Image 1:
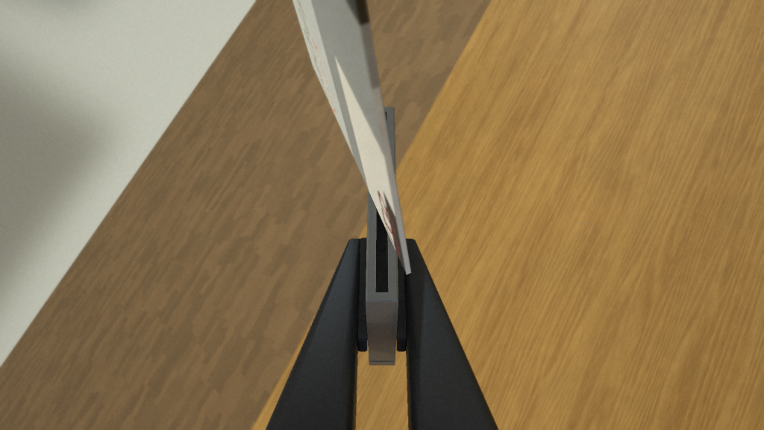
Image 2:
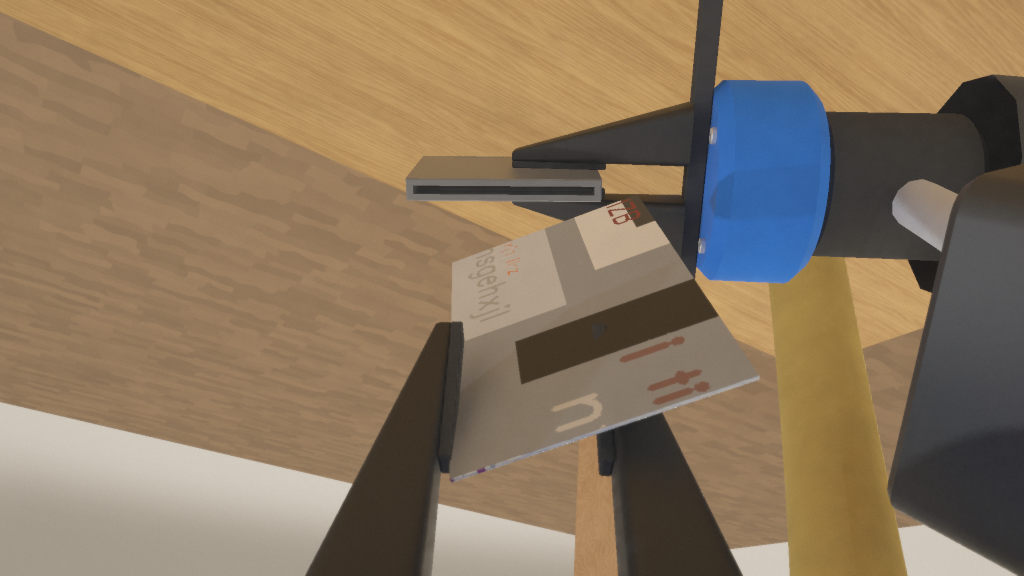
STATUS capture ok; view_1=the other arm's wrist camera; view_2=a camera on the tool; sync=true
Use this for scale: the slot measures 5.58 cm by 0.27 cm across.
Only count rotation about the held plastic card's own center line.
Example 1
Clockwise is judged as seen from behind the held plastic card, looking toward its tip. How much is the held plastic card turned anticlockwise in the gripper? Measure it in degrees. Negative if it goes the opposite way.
20

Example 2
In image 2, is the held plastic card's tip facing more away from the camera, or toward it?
away

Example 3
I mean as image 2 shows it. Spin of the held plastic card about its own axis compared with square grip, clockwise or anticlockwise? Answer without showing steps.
anticlockwise

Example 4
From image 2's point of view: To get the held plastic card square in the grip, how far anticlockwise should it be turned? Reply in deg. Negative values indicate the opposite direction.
-20
